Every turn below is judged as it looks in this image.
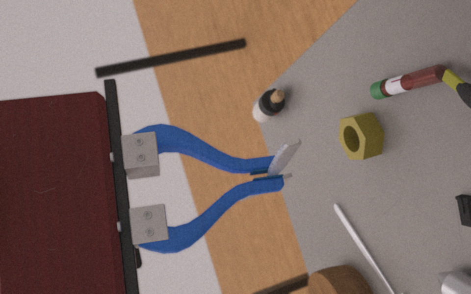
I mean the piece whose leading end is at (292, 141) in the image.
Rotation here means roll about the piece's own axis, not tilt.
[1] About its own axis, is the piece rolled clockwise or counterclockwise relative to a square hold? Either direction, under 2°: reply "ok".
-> Counterclockwise
